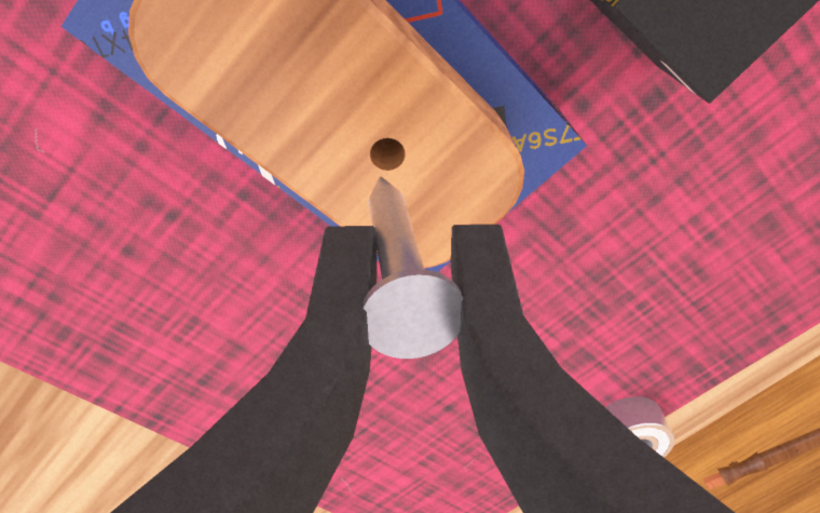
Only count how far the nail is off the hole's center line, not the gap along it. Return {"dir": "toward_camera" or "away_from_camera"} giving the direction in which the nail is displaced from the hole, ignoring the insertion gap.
{"dir": "away_from_camera"}
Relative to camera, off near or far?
Far
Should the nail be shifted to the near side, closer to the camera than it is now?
Yes
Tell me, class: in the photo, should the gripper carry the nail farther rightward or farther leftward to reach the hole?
It should carry it farther rightward.
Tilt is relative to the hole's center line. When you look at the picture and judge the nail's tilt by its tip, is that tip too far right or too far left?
The tip is too far left.
